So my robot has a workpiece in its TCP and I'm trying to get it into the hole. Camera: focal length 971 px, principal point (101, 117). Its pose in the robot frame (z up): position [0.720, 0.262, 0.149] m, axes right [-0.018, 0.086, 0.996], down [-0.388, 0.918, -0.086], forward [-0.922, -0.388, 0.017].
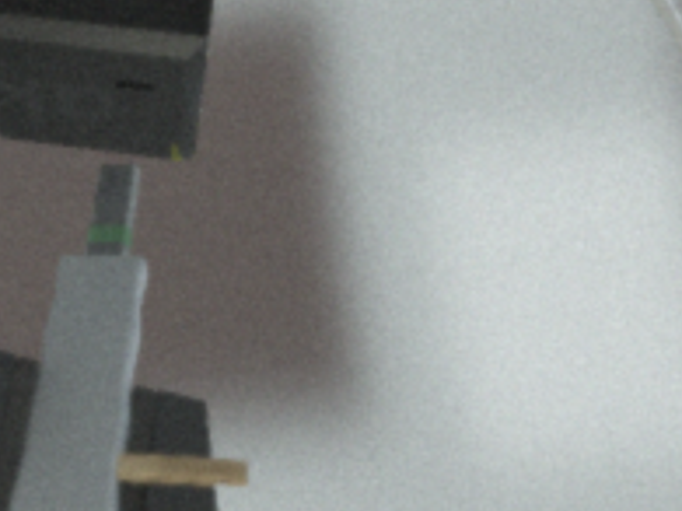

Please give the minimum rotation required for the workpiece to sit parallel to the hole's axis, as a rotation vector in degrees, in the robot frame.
[-1, 3, 13]
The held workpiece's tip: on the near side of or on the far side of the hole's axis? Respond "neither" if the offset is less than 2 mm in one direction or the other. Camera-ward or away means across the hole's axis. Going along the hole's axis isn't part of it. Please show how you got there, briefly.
Tip at (119, 166), hole at (135, 85)
Gap along the axis ≈ 11.0 mm
Pushed straight in, it lands at (134, 78)
Its miss has a component of 7.5 px to the near side
Scale that way ≈ 5.22 px/mm
Offset = 7.5 / 5.22 = 1.4 mm
Final answer: neither
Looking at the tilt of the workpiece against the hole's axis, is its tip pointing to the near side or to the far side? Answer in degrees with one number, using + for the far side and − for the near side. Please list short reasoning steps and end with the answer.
If it were straight, the workpiece would be seen about 61° from end-on
It's seen about 47° from end-on
Its rear end leans 61 - 47 = 14° to the near side, so its tip points to the far side
Final answer: +14
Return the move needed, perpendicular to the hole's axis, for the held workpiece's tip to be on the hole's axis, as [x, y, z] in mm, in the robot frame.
[-1.4, 0.3, 0.0]
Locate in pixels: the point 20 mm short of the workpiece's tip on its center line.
(92, 335)
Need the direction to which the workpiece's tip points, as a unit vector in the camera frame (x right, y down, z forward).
[0.13, -0.69, 0.71]
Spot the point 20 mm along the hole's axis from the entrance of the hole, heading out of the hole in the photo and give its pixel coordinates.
(106, 254)
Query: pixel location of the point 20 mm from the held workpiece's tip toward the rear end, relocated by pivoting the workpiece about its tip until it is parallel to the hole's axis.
(86, 358)
